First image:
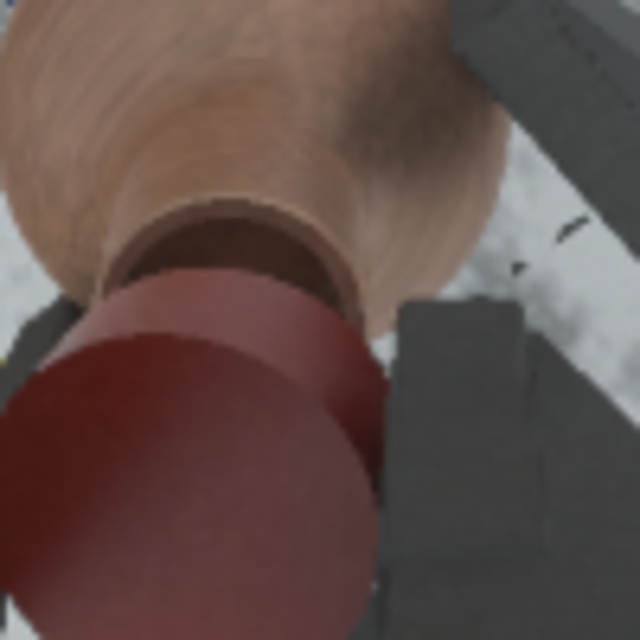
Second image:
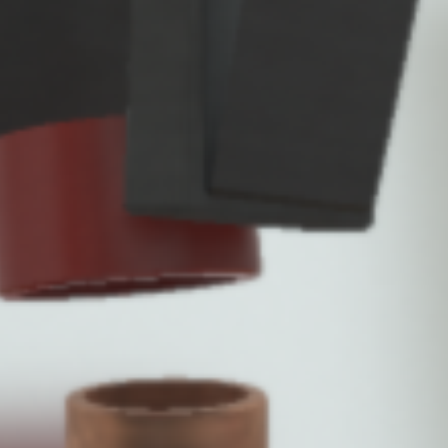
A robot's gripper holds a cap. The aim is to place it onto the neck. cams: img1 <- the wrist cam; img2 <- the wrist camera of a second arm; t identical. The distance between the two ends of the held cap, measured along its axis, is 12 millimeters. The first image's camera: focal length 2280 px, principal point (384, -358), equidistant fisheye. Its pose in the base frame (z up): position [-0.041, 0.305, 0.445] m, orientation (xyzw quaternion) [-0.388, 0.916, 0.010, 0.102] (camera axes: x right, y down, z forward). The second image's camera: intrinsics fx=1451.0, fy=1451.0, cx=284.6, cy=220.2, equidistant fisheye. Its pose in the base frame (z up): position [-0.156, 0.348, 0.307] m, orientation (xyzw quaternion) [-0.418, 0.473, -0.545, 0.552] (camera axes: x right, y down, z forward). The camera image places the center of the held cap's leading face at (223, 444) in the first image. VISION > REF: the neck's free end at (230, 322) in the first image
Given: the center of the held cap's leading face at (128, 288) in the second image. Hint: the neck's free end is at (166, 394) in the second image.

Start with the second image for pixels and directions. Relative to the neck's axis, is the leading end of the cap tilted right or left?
right
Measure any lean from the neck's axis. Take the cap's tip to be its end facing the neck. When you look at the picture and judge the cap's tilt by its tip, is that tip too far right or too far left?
The tip is too far right.
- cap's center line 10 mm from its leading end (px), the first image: (181, 513)
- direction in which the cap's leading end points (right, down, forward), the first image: [0.15, -0.03, 0.99]
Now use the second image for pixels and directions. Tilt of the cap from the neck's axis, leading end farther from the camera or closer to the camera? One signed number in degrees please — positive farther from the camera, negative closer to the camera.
-10
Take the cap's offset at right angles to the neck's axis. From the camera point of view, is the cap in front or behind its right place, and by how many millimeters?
In front, 2 mm
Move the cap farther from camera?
Yes
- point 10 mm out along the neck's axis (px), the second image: (164, 269)
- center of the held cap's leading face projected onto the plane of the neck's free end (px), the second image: (130, 400)
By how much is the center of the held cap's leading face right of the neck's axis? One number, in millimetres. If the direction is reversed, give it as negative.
-3
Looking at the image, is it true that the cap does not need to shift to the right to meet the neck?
No
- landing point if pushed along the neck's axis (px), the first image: (229, 379)
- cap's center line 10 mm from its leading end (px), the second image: (118, 161)
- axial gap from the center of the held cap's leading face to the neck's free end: 9 mm
